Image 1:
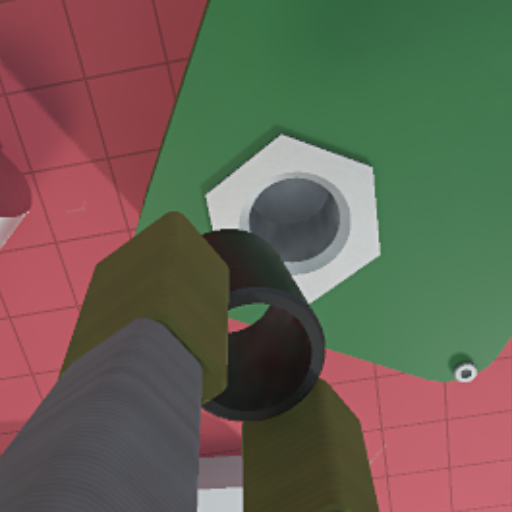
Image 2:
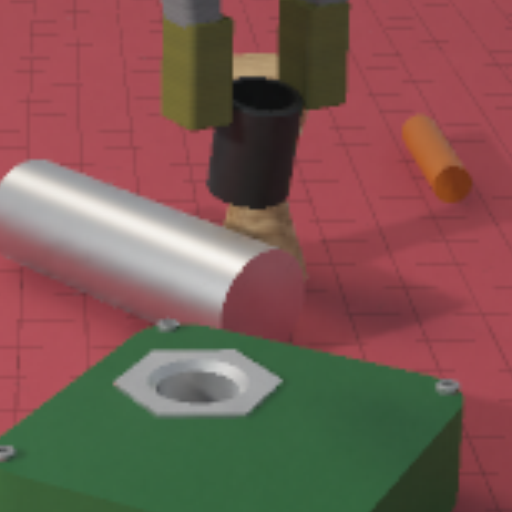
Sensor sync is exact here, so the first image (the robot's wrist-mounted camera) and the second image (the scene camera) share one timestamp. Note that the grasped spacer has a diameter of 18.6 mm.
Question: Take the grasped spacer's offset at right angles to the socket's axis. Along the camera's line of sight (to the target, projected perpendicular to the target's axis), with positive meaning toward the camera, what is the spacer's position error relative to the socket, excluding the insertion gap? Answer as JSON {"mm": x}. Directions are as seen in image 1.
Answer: {"mm": 10.3}

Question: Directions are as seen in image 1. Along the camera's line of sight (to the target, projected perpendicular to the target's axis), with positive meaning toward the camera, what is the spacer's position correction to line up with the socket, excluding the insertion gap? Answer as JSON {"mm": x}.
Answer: {"mm": -10.3}

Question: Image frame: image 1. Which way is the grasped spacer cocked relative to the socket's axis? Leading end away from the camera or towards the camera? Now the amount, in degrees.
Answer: away, 7°

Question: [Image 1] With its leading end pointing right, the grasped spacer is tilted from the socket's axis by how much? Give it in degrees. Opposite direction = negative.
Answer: -9

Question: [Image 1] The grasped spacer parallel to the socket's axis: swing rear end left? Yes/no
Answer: yes

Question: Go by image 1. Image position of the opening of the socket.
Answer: x=294, y=225

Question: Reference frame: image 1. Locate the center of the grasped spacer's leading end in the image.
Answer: x=226, y=288

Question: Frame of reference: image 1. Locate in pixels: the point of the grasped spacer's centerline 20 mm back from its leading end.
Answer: x=248, y=346

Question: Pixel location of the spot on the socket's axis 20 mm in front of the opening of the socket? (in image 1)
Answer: x=302, y=272

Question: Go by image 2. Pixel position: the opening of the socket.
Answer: x=198, y=381

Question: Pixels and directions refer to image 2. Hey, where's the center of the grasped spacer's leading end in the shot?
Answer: x=247, y=187

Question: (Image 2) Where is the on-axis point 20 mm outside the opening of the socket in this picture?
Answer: x=199, y=300

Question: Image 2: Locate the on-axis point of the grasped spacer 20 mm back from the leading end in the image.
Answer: x=259, y=108

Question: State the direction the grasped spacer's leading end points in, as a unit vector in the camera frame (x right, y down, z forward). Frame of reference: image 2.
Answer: [-0.09, 0.85, 0.52]

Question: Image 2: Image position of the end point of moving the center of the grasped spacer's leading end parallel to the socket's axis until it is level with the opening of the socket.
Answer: x=244, y=358

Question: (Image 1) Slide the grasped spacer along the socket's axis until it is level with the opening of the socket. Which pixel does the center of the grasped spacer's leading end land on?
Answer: x=228, y=183

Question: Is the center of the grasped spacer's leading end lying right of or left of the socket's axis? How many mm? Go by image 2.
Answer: right, 10.4 mm

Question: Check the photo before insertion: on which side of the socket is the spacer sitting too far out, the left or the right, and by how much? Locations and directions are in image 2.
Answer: The right, 10.4 mm
